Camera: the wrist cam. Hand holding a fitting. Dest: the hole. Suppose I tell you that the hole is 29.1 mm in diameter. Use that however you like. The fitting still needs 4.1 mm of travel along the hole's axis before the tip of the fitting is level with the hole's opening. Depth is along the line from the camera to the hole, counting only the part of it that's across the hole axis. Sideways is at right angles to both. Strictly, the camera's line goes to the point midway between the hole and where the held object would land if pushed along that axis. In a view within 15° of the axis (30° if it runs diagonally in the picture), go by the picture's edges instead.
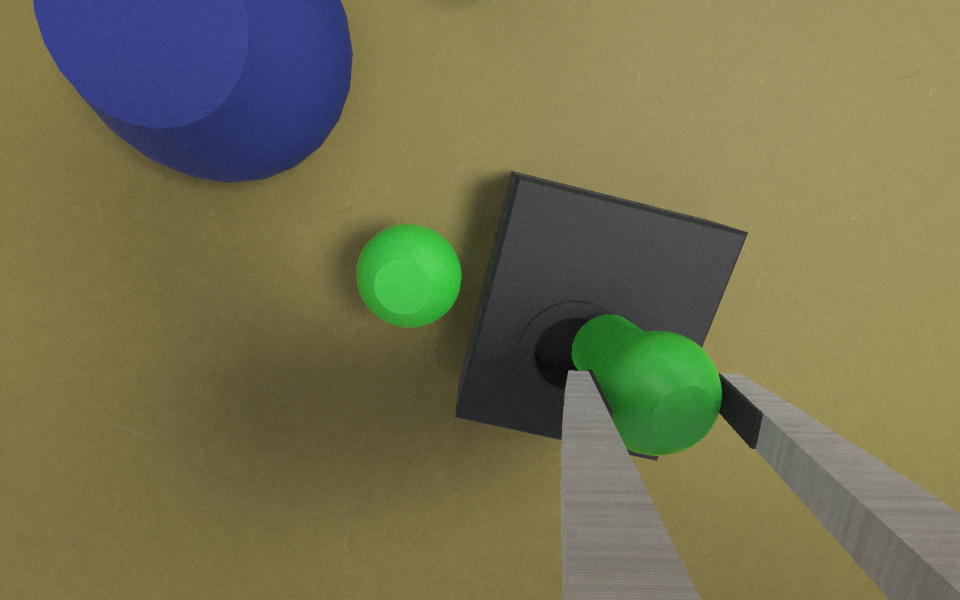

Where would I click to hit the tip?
(603, 346)

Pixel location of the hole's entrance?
(573, 356)

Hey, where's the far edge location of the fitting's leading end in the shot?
(615, 371)

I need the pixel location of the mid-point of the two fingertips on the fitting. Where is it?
(650, 385)

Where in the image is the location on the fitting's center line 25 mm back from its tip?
(636, 376)

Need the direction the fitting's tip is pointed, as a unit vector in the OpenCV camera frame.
[-0.19, -0.29, 0.94]

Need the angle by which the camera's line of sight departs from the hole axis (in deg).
25

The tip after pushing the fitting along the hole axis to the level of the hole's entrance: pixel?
(601, 342)

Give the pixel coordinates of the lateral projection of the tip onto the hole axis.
(575, 360)

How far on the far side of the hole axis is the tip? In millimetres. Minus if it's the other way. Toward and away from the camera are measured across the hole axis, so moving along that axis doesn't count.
0

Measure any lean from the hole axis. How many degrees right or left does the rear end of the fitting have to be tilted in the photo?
10° left.

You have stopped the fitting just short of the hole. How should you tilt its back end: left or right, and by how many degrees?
Left, 10°

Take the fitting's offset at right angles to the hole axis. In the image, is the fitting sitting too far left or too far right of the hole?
Right

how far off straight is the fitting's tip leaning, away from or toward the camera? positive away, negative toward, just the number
-6°

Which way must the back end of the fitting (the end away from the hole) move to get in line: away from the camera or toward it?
Toward it

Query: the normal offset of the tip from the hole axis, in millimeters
11
